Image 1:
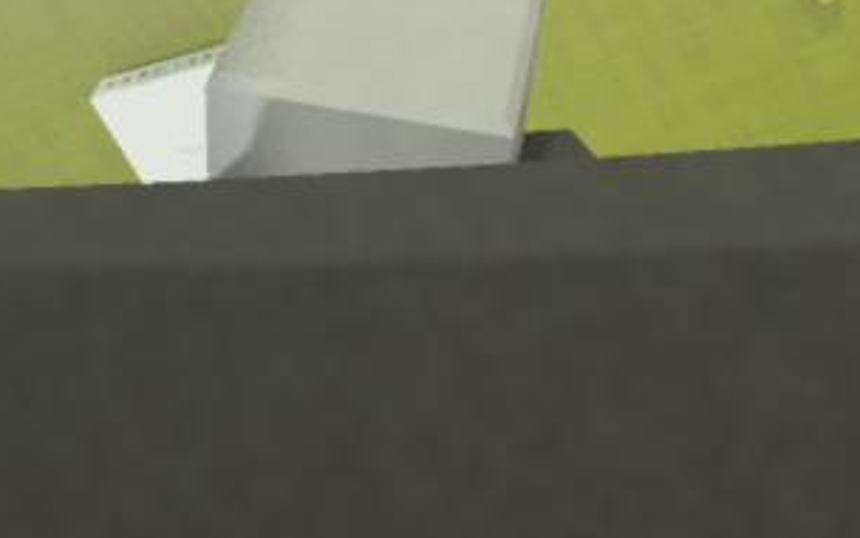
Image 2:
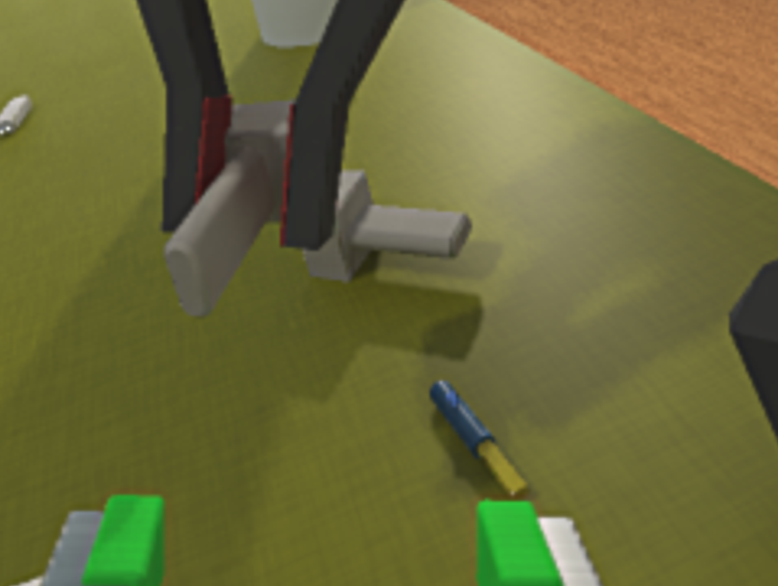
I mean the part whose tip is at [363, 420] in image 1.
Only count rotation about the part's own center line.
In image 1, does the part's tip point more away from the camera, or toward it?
Away

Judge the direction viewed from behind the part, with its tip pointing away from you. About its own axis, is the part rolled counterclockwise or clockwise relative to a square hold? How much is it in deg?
Clockwise, 13 deg

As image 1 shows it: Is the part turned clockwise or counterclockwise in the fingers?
Clockwise
